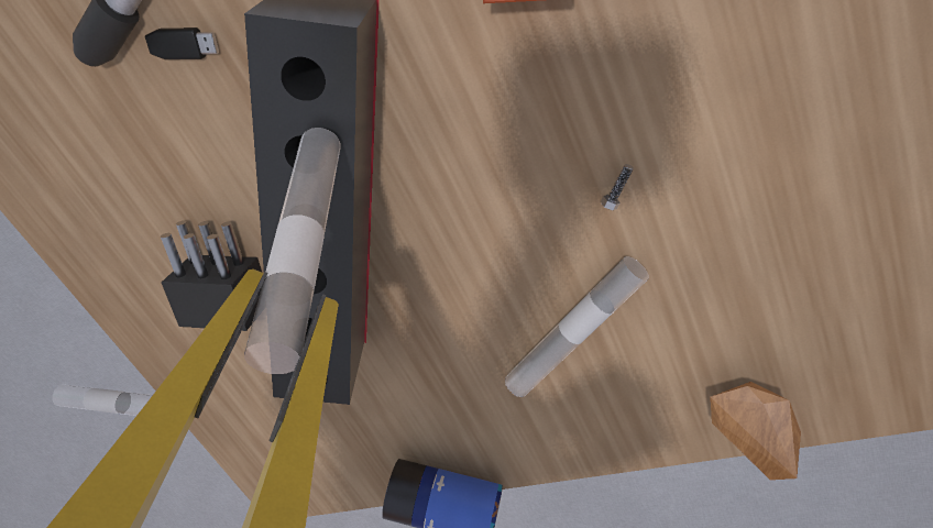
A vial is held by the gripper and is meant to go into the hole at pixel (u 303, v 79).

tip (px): (321, 142)
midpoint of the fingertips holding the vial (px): (291, 292)
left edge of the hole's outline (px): (281, 79)
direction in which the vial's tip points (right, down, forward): [-0.03, -0.72, 0.70]
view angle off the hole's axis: 23 deg
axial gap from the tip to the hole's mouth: 2.7 mm
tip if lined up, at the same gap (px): (301, 81)
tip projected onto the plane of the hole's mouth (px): (322, 139)
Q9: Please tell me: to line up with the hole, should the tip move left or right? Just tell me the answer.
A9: left
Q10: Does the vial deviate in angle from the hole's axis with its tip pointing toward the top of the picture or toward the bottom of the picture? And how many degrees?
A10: 12 deg up
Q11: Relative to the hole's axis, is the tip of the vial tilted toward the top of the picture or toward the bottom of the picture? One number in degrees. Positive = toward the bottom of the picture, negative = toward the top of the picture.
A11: -12
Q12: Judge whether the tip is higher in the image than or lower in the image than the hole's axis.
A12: lower
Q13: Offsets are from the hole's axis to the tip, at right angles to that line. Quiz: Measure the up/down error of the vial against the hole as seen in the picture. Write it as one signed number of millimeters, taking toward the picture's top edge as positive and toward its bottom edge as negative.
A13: -20.6 mm
